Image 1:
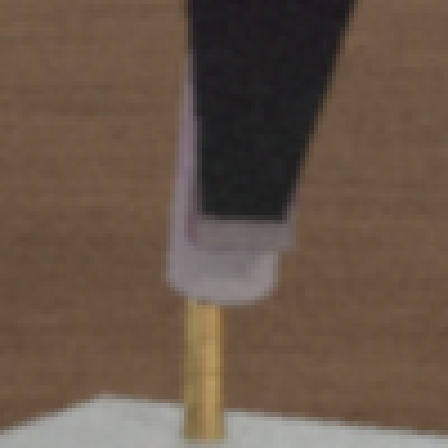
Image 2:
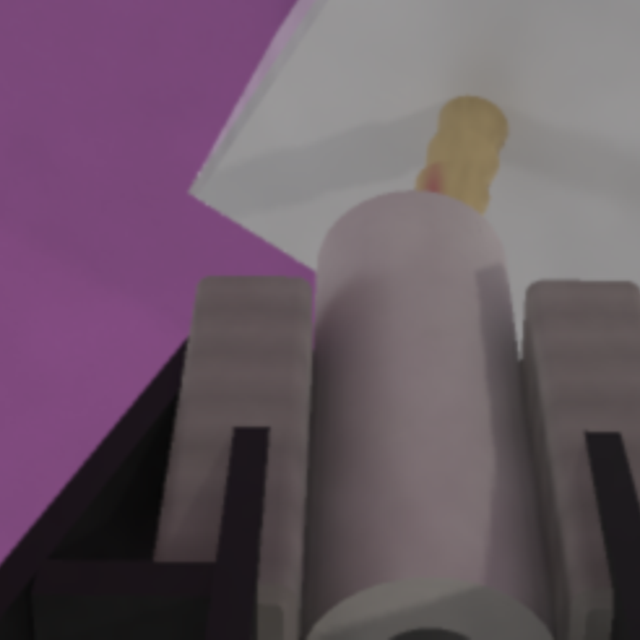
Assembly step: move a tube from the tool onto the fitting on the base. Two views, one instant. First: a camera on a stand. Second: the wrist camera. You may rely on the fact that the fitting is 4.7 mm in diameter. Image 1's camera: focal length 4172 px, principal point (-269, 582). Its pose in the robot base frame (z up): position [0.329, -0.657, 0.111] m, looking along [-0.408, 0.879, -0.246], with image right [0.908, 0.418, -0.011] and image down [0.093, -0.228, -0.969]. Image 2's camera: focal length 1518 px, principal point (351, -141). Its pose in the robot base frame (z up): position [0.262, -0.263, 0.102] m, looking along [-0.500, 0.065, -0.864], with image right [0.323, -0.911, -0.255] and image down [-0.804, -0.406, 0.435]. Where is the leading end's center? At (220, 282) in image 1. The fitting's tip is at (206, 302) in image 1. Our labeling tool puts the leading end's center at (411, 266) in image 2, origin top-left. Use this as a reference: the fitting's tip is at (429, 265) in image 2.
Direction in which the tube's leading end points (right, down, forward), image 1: [-0.03, 0.88, 0.48]
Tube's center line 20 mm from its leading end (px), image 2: (424, 558)
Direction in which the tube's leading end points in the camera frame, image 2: [0.01, -0.39, 0.92]
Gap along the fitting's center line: 1.8 mm
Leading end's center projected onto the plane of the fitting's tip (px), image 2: (418, 245)
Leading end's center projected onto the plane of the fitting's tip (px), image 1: (219, 300)

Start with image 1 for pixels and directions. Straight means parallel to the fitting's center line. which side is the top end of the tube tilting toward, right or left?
right

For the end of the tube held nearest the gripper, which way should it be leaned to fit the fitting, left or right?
left

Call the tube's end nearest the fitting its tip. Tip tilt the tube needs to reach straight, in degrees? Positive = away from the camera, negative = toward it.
-14.2°

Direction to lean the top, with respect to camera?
Away from the camera.

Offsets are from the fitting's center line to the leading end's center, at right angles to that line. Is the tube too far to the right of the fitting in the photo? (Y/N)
Y

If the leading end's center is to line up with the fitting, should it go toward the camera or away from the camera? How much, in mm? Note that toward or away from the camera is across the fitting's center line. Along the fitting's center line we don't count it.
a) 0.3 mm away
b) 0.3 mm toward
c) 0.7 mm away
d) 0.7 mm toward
d
